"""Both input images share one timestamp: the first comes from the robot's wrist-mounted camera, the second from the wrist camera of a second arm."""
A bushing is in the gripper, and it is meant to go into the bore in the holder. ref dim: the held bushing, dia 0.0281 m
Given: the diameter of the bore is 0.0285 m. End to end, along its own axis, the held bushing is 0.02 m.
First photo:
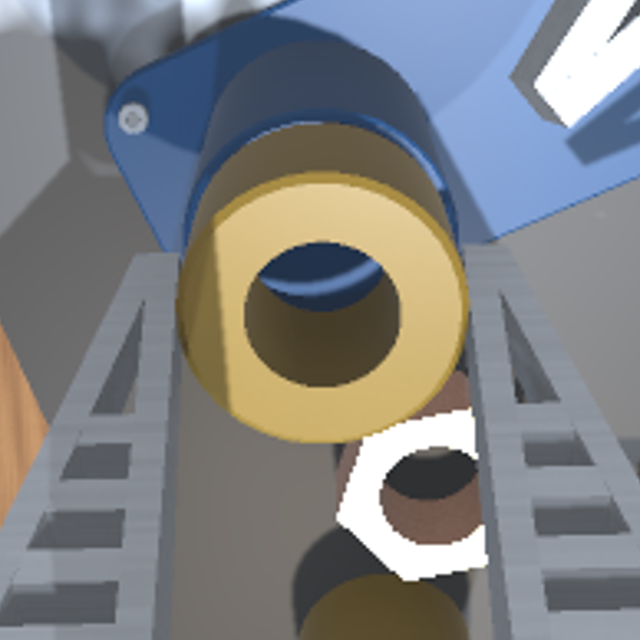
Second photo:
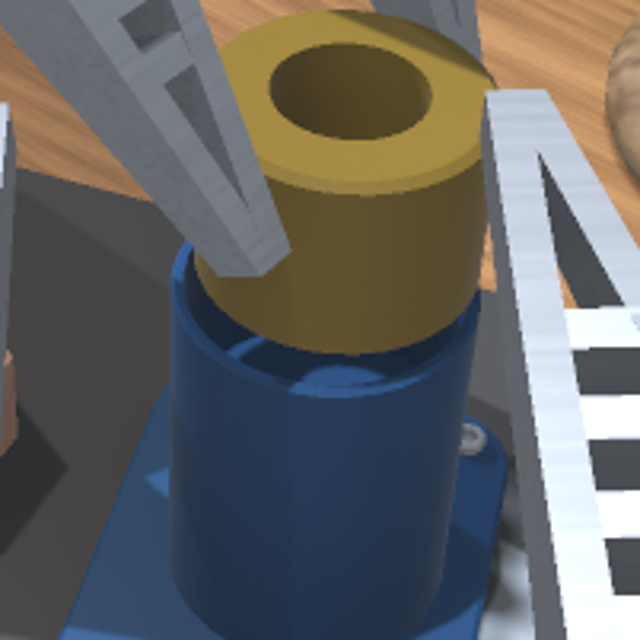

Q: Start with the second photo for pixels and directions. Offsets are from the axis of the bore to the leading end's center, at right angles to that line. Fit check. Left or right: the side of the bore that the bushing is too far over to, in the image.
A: Right
